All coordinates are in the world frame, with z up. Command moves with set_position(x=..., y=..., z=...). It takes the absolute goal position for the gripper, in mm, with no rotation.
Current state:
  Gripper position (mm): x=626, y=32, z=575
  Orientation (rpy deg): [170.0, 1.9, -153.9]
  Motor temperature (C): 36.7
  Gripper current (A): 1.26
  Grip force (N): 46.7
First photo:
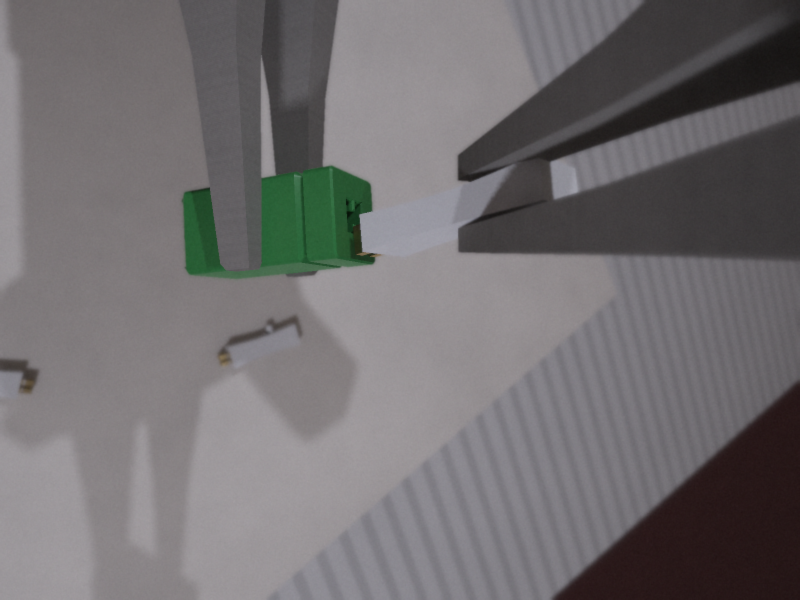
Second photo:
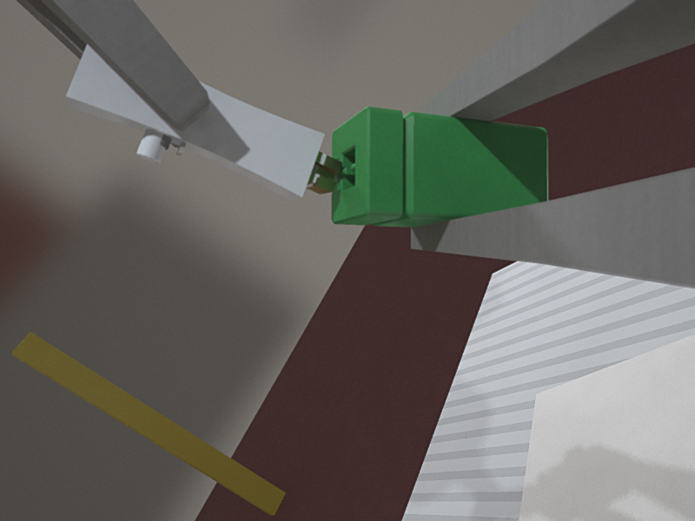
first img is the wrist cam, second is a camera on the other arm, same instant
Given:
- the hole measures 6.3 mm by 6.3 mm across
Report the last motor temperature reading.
36.7 C

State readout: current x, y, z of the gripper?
x=626, y=32, z=575
